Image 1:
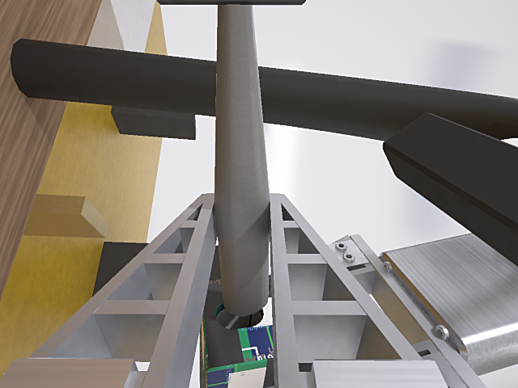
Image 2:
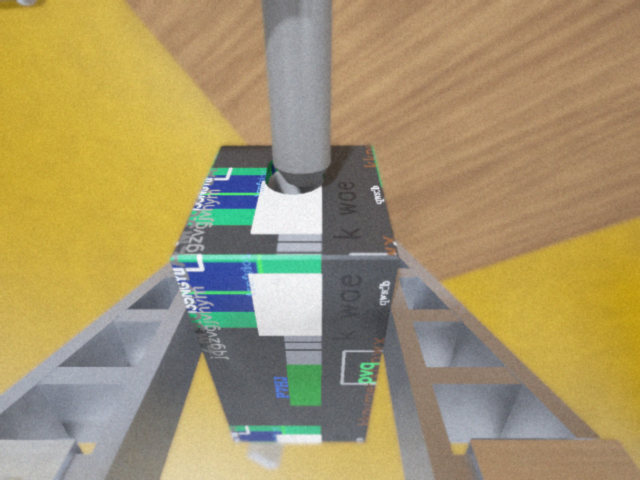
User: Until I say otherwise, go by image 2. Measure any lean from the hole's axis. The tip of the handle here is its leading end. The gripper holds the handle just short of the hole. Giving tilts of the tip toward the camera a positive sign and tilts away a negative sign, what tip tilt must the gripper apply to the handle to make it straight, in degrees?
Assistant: -6°
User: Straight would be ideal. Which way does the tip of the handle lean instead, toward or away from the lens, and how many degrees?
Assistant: Toward the lens, 6°
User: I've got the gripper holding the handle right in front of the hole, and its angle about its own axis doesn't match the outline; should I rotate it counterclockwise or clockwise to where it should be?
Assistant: Rotate it 5° clockwise.
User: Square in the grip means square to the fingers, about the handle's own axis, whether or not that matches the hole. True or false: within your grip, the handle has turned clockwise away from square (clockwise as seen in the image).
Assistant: False
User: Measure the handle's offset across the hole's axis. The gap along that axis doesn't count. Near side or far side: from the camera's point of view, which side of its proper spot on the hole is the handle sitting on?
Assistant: Near side
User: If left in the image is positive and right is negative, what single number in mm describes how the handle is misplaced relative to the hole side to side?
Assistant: -1.3 mm
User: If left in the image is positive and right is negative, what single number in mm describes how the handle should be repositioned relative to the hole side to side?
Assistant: +1.3 mm
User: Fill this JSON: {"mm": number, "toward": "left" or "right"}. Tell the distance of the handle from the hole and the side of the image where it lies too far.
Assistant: {"mm": 1.3, "toward": "right"}
